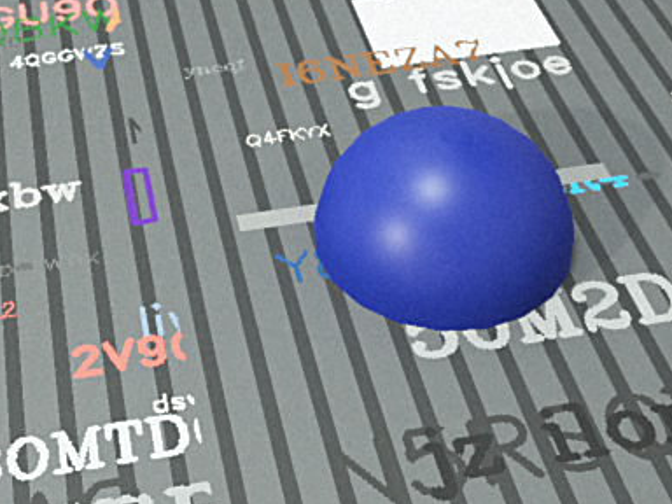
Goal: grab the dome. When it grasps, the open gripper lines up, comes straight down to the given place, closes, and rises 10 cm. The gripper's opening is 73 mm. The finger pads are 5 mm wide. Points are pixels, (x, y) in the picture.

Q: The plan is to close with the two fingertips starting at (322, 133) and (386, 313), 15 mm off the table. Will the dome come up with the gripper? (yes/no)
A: no
